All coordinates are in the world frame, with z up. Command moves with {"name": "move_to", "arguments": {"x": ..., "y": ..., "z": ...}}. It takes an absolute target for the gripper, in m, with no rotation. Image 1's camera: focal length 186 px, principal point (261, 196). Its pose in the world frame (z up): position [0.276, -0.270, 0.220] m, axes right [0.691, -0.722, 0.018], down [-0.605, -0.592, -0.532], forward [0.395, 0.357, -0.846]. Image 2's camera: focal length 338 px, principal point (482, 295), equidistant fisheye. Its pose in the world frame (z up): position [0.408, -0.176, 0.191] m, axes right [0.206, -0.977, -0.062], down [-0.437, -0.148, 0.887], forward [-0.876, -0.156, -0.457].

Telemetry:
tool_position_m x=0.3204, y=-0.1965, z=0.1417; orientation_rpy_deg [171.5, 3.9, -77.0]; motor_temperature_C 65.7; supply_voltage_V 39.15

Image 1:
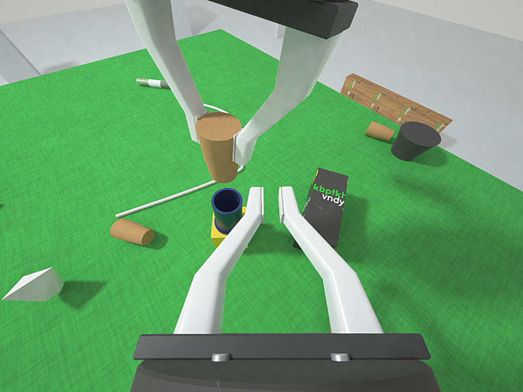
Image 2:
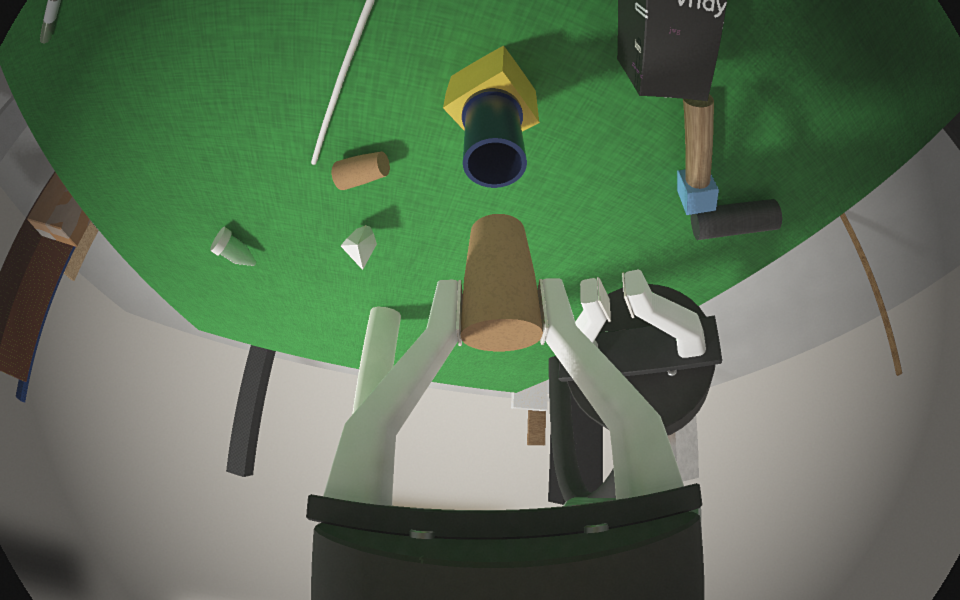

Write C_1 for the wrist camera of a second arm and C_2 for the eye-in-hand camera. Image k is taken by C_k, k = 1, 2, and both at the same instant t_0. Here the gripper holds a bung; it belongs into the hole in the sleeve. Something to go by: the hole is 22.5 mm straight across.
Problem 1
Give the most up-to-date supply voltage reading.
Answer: 39.15 V
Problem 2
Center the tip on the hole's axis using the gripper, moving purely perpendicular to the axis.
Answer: {"name": "move_to", "arguments": {"x": 0.3204, "y": -0.1966, "z": 0.1417}}
